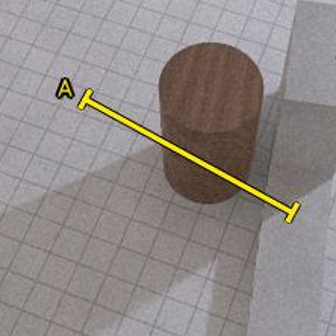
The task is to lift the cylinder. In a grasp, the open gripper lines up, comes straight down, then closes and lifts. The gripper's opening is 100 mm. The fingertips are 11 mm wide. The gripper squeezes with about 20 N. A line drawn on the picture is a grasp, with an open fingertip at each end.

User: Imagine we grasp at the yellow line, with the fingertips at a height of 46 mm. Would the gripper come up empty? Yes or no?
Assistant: Yes
